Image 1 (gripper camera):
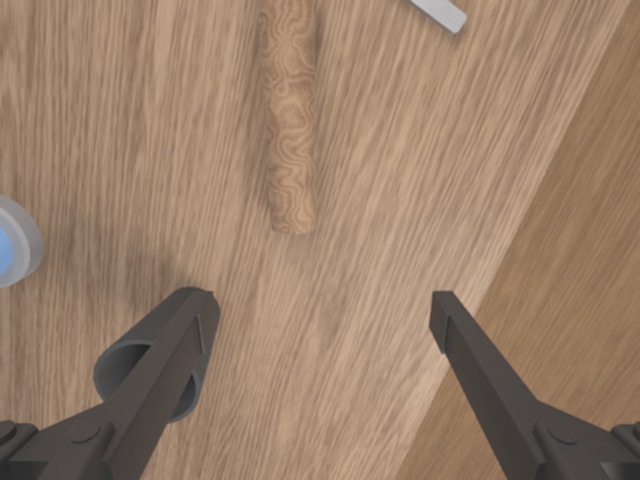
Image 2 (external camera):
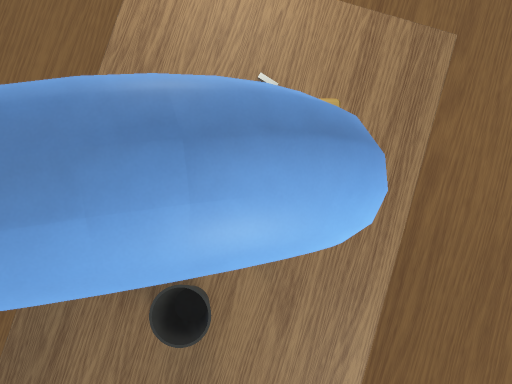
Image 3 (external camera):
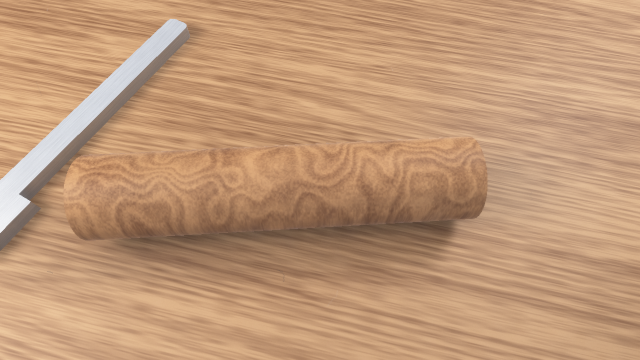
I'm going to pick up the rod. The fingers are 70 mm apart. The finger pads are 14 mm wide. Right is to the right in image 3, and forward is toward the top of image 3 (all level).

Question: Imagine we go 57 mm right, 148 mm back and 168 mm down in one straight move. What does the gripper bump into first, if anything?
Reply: Nothing
